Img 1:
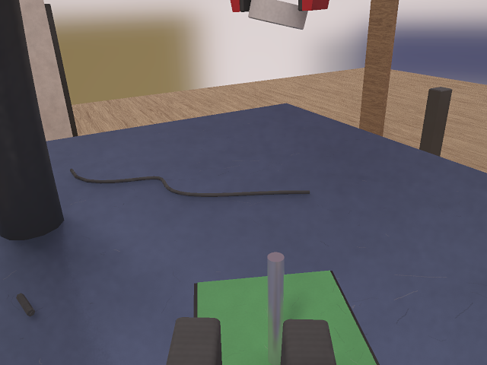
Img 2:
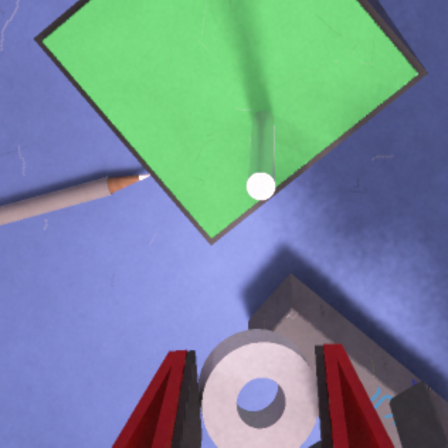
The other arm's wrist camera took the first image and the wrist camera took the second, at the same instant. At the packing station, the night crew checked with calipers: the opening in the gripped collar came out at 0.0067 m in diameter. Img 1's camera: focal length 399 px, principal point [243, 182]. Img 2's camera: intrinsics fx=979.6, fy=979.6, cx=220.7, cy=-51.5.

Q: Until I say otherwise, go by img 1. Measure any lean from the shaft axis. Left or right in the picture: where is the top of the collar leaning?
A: Right
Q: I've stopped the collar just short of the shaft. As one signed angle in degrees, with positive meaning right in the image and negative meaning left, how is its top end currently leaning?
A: 13°
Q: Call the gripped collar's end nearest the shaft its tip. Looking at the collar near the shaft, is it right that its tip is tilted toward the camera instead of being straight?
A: Yes
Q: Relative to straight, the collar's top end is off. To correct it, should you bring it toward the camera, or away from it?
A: toward
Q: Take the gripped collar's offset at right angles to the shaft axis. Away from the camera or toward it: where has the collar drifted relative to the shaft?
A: Toward it
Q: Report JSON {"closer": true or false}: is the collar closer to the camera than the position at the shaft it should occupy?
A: {"closer": true}
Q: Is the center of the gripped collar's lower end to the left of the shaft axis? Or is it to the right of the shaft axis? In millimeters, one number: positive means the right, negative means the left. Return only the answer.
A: -0.3
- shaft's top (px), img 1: [275, 257]
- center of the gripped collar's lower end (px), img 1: [275, 23]
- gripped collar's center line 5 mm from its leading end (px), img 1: [279, 4]
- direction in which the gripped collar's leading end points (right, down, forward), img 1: [-0.20, 0.90, 0.38]
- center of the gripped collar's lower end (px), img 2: [254, 386]
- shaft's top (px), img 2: [260, 186]
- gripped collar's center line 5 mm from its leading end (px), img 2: [260, 401]
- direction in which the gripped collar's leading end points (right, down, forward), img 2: [-0.13, 0.05, 0.99]
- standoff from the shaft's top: 79.6 mm
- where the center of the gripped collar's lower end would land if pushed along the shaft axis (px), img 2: [261, 189]
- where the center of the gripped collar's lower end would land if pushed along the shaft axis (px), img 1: [274, 258]
